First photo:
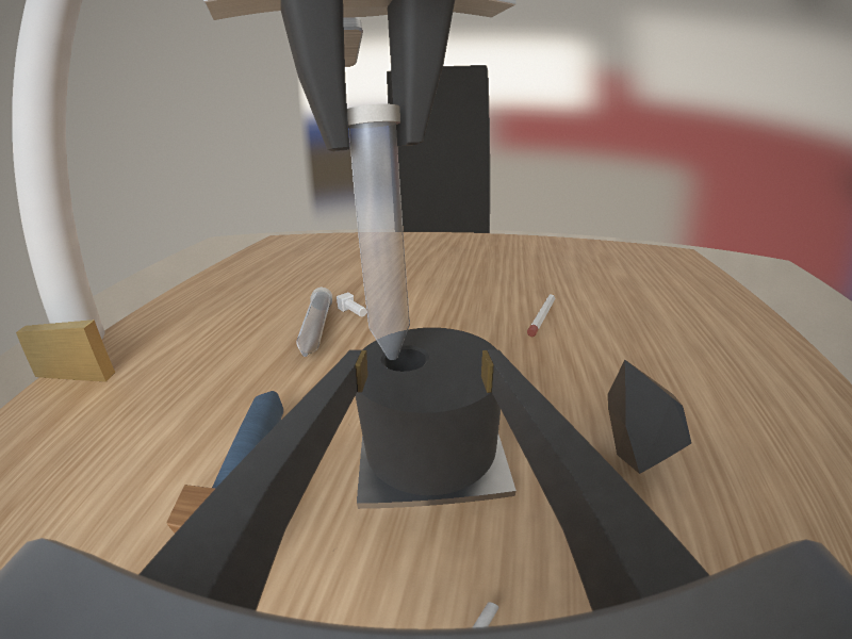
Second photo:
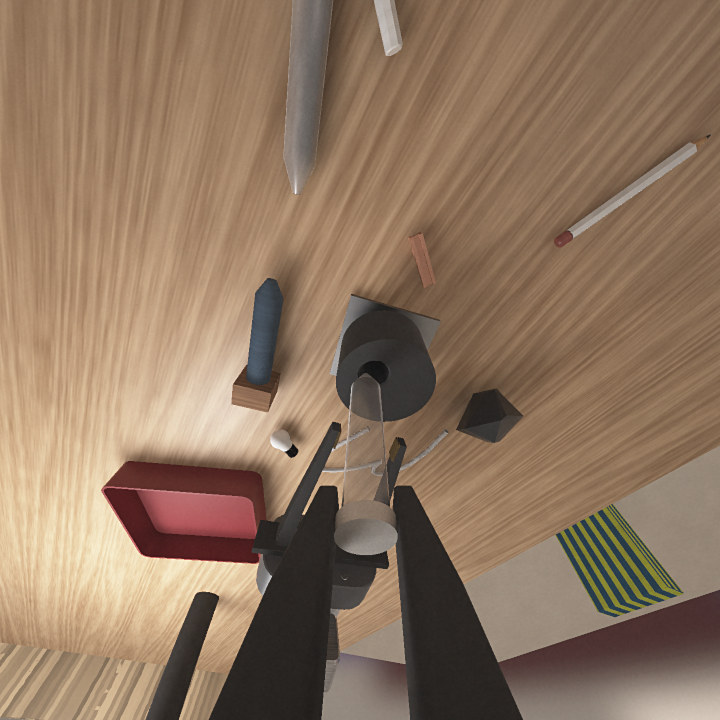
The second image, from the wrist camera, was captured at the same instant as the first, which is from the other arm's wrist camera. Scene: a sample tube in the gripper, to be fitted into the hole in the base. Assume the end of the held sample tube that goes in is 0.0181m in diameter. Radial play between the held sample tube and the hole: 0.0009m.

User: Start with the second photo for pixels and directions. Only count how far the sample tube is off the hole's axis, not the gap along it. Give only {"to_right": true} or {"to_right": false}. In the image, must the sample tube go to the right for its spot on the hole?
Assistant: {"to_right": true}
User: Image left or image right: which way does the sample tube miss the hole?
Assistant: Image left
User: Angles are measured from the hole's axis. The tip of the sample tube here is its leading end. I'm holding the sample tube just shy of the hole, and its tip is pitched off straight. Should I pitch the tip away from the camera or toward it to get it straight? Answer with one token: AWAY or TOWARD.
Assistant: TOWARD
